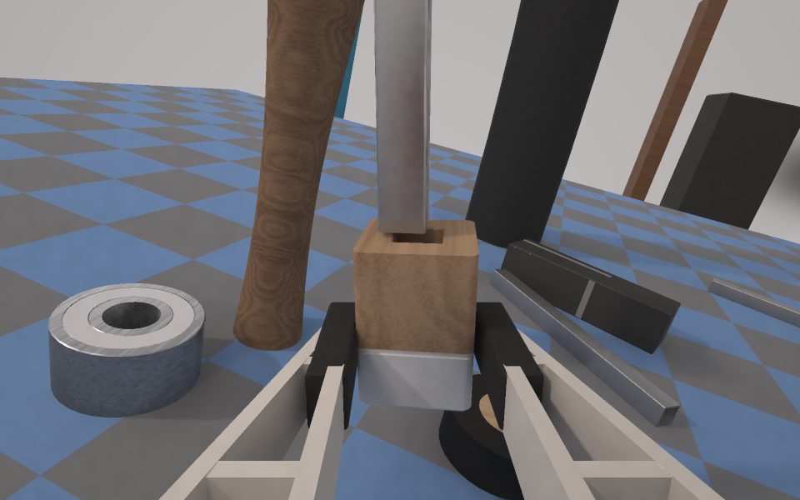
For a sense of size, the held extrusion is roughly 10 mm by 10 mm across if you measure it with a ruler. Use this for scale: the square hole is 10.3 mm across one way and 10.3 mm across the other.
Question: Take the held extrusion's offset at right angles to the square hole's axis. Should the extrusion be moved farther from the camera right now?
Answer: No

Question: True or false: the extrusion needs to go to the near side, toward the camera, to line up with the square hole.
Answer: True

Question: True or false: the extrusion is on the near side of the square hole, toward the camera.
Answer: False

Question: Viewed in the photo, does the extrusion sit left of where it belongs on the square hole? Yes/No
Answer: Yes

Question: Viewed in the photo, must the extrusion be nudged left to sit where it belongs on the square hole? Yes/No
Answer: No
